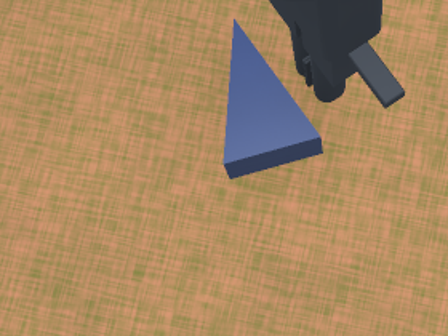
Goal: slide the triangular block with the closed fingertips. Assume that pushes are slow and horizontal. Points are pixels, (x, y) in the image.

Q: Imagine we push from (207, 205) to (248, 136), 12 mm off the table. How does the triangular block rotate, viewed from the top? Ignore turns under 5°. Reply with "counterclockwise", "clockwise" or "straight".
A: straight
